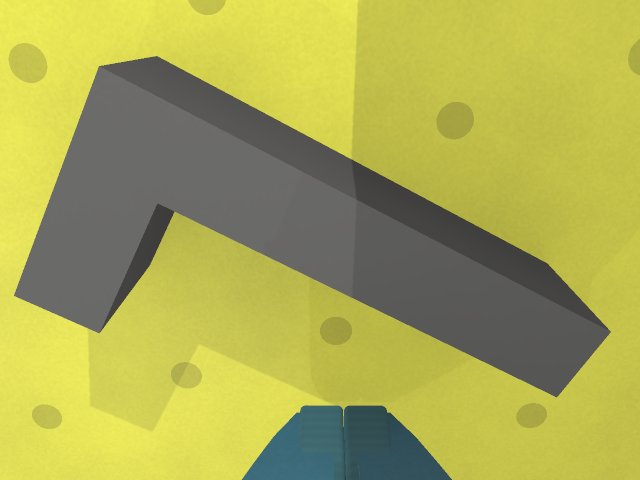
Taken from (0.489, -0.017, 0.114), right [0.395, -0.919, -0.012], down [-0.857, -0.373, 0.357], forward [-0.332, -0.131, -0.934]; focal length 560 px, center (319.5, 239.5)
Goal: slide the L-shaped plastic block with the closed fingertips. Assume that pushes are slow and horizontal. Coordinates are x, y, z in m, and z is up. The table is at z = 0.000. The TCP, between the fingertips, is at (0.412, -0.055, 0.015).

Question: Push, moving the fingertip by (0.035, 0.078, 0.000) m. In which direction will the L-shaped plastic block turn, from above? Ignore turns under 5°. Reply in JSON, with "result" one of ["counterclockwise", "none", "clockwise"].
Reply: {"result": "clockwise"}

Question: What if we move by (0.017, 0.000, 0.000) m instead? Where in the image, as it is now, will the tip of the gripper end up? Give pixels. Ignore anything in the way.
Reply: (376, 380)

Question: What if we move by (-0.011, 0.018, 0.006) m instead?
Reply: (245, 469)
